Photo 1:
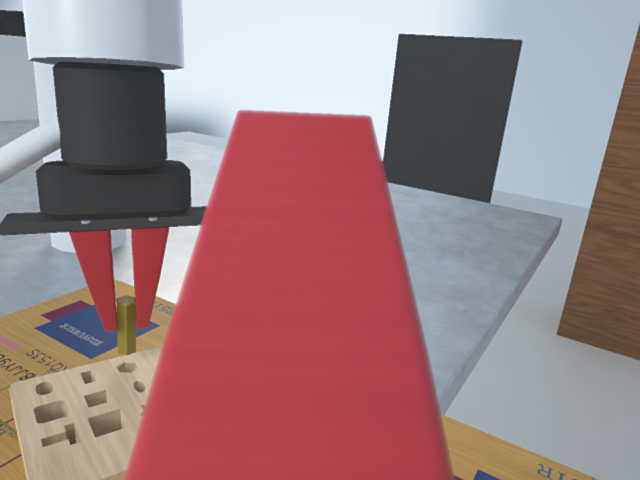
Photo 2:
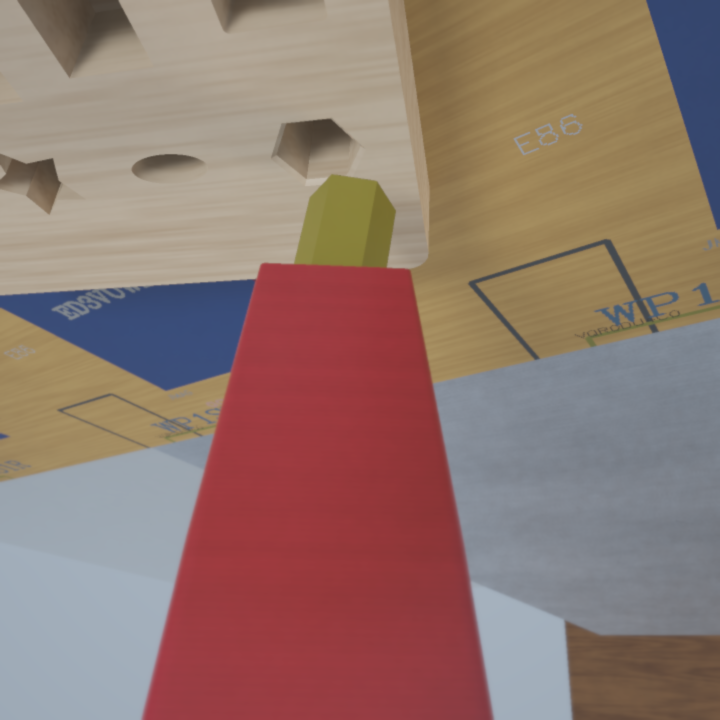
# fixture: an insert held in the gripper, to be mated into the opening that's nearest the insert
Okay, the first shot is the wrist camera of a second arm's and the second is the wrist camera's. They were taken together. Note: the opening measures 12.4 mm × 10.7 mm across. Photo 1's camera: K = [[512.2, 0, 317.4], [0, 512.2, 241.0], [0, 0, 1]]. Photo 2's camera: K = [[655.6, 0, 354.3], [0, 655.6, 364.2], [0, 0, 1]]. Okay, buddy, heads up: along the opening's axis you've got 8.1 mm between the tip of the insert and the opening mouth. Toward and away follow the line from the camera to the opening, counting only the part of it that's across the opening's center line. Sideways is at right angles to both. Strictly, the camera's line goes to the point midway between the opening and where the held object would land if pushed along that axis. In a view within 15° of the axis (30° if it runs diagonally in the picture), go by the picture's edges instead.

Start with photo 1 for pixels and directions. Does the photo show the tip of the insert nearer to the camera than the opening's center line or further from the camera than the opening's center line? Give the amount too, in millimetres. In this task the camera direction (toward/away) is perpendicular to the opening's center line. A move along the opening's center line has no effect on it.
further, 5.6 mm

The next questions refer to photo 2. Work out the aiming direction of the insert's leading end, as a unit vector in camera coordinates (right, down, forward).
[0.15, -0.88, 0.44]

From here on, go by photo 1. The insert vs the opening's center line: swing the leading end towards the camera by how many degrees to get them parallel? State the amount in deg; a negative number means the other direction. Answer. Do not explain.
+5

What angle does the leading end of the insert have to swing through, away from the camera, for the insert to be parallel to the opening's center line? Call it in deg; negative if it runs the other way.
-5

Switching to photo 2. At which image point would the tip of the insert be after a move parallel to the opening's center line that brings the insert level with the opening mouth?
(357, 156)

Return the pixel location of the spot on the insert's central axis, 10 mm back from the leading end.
(341, 260)

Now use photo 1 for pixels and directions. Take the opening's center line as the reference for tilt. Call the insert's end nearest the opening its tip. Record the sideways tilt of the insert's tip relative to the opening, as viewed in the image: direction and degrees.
Left, 2°

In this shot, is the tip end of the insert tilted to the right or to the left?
It's tilted to the left.

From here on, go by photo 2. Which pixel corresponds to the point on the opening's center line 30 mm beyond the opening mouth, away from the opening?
(294, 337)

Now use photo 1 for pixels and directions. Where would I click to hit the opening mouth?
(127, 366)

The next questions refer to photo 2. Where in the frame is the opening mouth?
(317, 154)

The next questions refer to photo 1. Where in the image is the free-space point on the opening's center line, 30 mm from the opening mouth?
(125, 323)

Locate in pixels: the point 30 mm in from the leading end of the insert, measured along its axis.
(126, 308)

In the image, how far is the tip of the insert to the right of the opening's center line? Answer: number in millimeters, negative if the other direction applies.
-0.1

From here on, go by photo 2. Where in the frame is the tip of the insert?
(353, 200)

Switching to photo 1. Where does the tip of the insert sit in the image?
(126, 350)

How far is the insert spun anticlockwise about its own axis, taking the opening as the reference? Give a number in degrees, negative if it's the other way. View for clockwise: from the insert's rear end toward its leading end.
-14

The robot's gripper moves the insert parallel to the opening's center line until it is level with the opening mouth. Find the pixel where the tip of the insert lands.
(127, 361)
